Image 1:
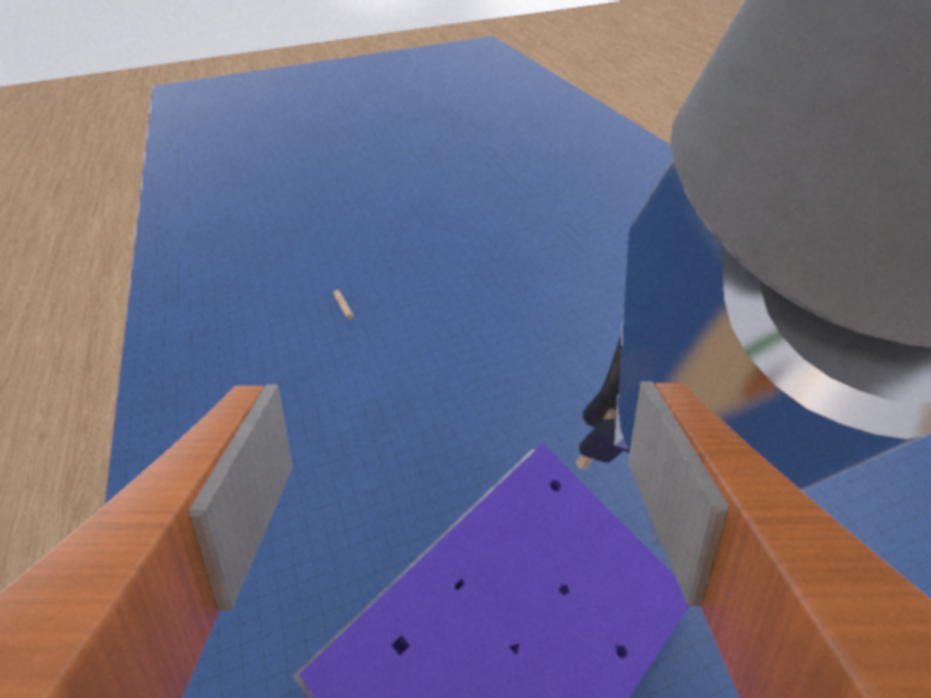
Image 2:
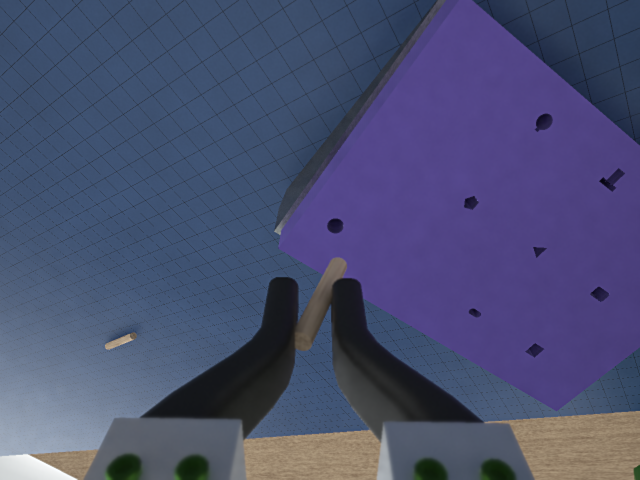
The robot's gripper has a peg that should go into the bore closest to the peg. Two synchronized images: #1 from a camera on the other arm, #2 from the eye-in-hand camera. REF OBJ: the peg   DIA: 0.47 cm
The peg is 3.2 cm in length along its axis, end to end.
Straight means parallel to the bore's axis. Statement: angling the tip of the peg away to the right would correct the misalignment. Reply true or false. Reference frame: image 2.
false

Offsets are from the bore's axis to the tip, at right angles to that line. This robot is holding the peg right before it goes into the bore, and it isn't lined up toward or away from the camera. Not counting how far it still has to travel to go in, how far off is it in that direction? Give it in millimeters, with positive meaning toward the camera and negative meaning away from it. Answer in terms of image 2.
+1.4 mm

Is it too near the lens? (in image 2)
Yes

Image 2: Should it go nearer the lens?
No
